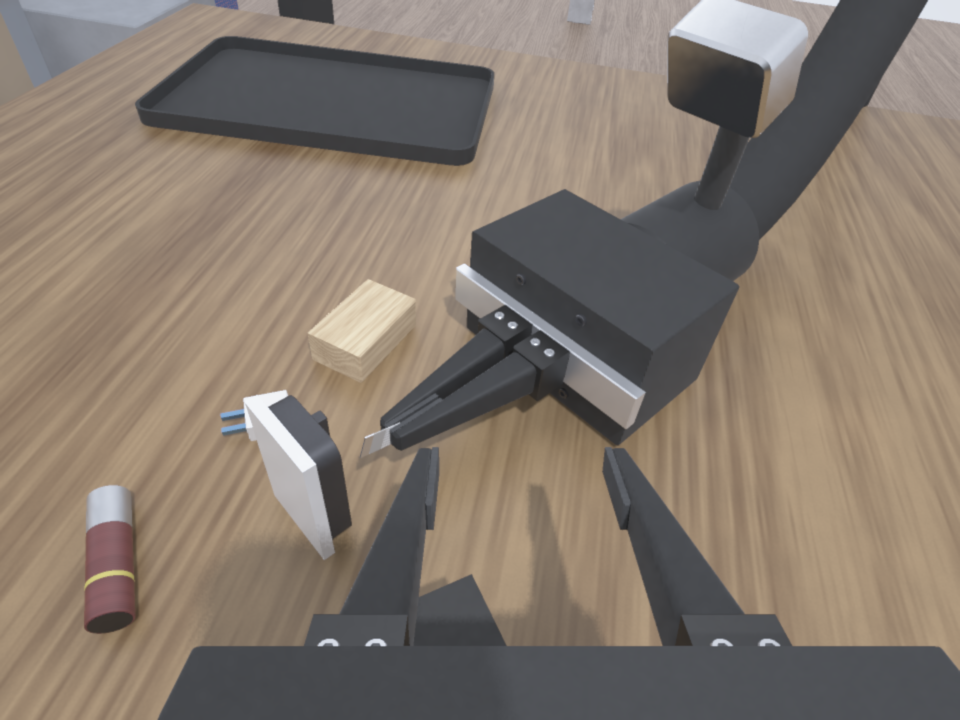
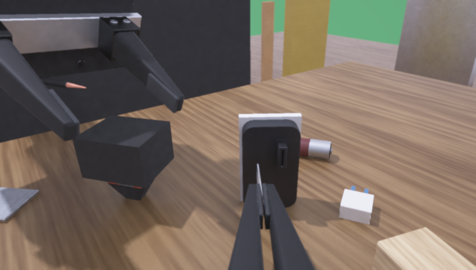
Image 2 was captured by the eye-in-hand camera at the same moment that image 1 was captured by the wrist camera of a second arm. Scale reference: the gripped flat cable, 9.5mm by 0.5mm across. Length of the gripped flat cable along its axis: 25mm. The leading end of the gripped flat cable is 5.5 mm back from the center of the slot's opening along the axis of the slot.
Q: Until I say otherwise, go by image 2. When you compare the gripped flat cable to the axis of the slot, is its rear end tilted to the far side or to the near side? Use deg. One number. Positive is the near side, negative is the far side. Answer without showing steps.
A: -19.9
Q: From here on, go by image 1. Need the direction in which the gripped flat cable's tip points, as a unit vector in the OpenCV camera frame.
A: [-0.62, 0.23, -0.75]
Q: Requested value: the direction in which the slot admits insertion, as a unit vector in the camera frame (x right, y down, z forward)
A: [-0.73, 0.45, -0.51]
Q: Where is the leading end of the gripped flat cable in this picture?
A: (362, 447)
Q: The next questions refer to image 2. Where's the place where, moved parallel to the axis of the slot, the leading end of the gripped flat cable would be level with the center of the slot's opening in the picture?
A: (256, 164)
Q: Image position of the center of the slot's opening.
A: (282, 158)
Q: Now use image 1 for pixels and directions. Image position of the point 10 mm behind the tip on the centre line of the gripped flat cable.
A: (383, 438)
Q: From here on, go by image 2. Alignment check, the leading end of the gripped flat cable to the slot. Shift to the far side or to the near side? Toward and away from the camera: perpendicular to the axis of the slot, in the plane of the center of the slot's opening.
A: Near side
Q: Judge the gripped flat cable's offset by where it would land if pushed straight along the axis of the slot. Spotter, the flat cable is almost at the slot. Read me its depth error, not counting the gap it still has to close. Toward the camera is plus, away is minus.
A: -1 mm
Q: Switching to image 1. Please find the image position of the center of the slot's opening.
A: (326, 425)
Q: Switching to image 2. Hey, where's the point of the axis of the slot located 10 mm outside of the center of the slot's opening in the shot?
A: (285, 168)
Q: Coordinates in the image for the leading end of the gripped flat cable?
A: (257, 169)
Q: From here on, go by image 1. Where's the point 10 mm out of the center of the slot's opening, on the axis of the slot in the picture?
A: (349, 411)
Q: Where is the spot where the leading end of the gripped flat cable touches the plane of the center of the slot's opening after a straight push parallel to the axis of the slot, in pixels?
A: (349, 456)
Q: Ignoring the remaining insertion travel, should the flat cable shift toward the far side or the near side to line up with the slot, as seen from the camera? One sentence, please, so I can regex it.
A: It should shift toward the far side.
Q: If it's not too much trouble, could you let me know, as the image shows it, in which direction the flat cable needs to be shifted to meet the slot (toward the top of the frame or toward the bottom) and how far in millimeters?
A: Toward the top of the frame, 14 mm
